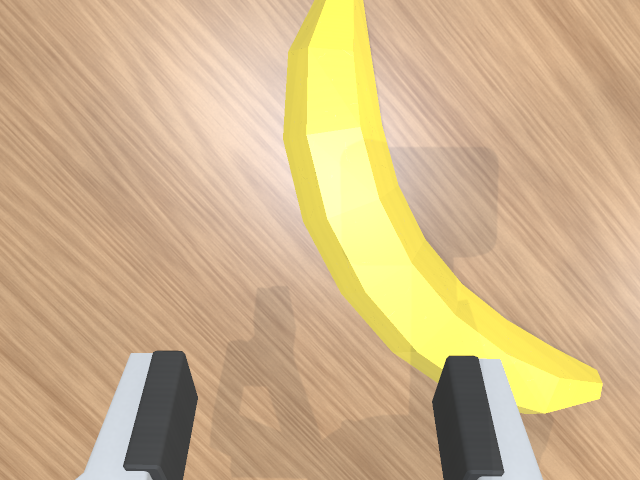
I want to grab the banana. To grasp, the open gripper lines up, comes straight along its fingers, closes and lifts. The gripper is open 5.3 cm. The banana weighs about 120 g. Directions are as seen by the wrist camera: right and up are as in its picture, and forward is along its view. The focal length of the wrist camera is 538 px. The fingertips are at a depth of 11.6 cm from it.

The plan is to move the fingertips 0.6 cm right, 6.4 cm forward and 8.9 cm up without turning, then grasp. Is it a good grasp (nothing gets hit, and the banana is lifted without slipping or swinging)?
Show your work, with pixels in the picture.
Open fingertips: [256, 61] and [415, 64]
Their height above the table: 1.6 cm
Way in: clear.
The fingers overlap it by 2.2 cm from their tips.
Width at the pads: 3.0 cm
Once gripped, the pads press on it about 10° from head-on.
Weight: about 120 g
Center of mass: [406, 250]
The pads can hold that.
Answer: Yes.

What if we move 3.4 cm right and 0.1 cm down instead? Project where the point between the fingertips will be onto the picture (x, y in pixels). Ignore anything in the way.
[474, 382]
